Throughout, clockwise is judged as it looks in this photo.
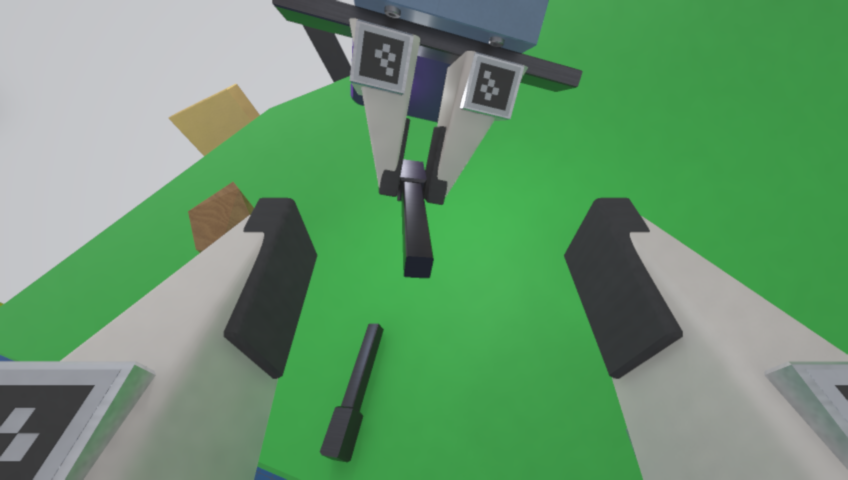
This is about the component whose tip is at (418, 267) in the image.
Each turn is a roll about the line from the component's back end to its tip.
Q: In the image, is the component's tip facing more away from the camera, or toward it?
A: Toward
